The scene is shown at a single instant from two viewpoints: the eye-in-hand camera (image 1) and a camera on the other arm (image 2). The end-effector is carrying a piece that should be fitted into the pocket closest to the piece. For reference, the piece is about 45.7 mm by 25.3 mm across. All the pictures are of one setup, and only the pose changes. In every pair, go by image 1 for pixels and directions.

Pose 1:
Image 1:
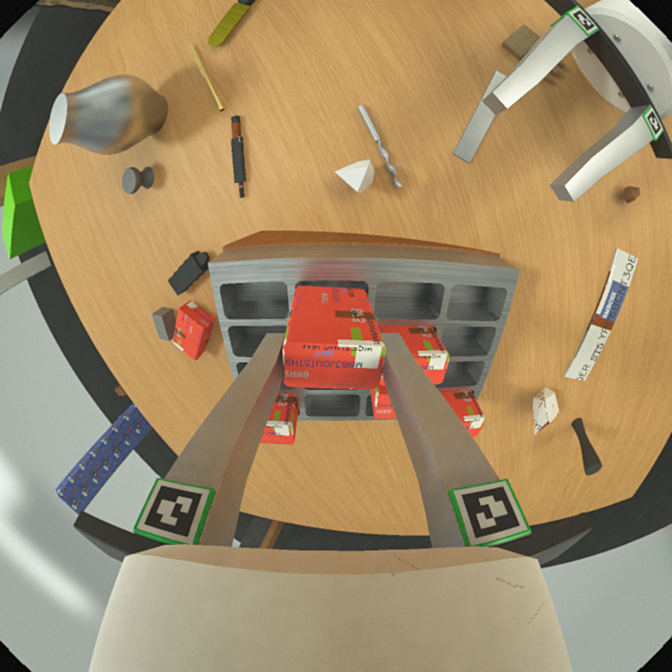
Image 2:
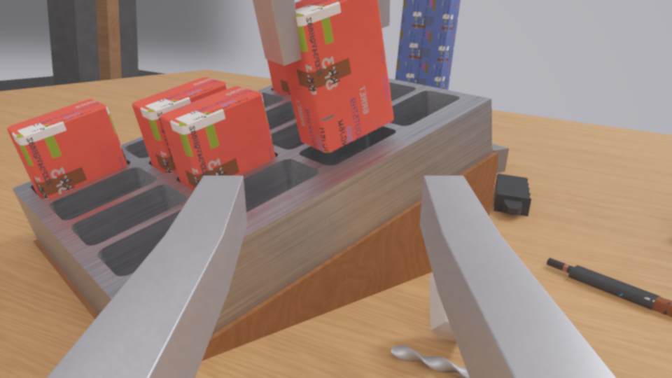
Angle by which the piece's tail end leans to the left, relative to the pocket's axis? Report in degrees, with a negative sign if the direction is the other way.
-2
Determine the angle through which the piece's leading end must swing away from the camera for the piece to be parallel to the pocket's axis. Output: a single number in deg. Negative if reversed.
0
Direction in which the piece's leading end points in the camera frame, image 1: [-0.04, -0.53, 0.84]

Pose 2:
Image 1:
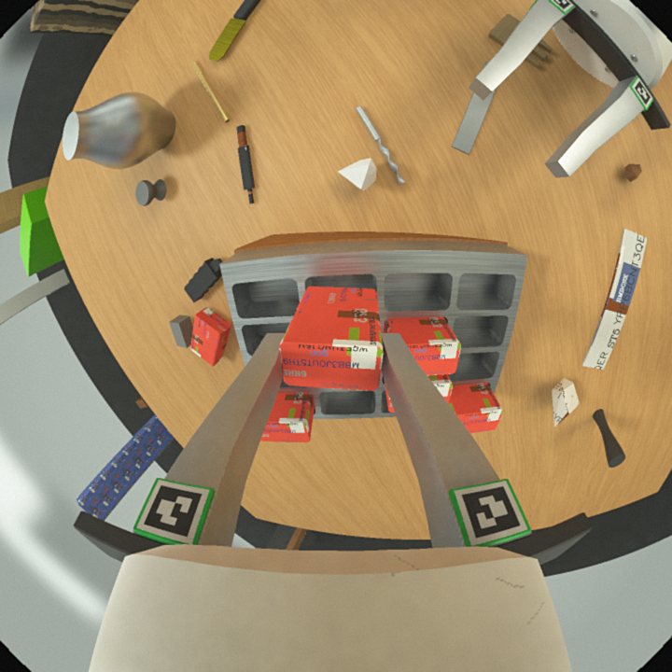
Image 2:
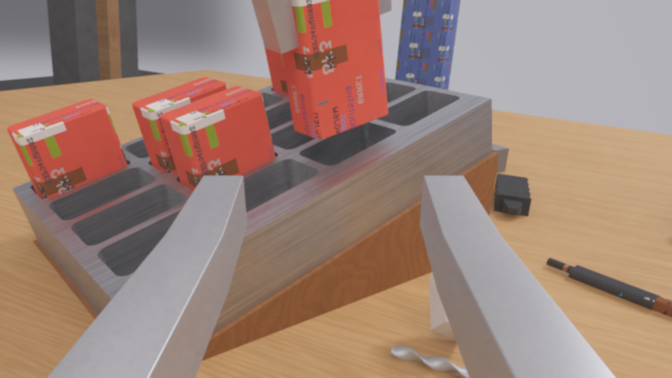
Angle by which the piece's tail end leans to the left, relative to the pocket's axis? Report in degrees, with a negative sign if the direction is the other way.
+3
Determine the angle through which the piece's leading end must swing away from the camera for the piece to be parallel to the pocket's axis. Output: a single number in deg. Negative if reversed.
+2
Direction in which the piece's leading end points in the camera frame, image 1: [0.09, -0.53, 0.84]

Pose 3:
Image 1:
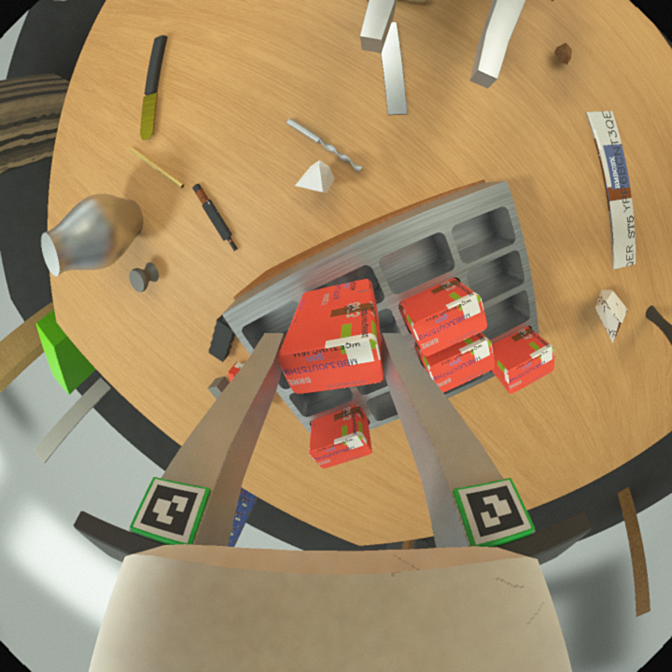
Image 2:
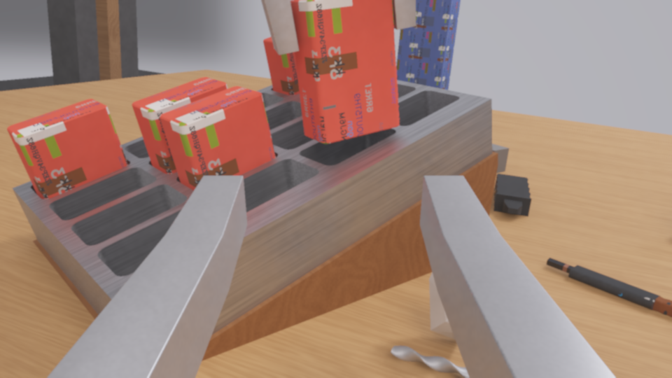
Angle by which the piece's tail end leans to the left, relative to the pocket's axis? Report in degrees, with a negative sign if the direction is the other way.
+5
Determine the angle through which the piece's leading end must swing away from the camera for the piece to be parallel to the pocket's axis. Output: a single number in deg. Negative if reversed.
+7
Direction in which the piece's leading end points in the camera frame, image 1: [0.08, -0.56, 0.82]

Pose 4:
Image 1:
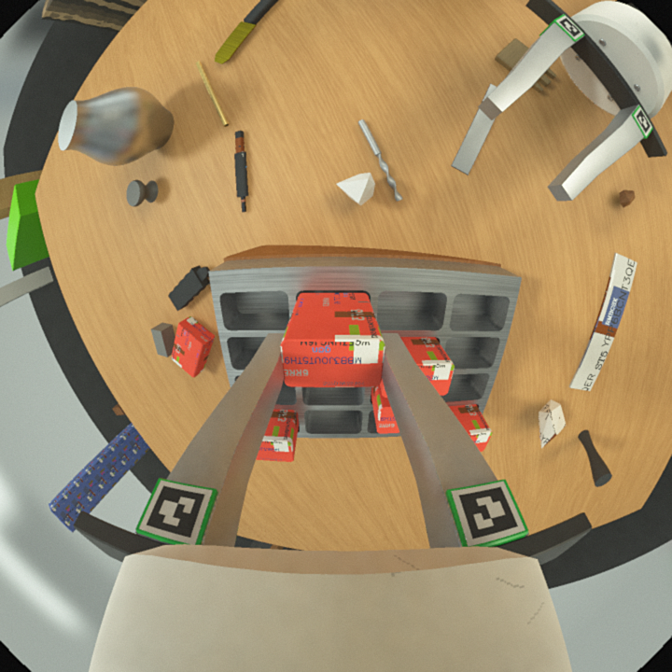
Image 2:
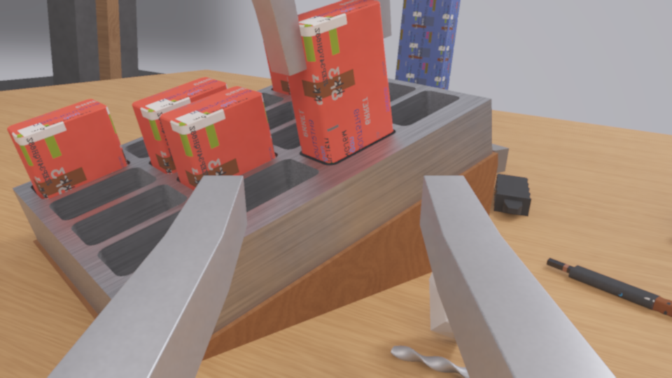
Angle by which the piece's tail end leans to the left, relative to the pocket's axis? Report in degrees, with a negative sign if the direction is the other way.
0
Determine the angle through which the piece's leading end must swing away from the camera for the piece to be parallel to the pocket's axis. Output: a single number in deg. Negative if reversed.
0
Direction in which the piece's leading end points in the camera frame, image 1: [0.00, -0.45, 0.89]
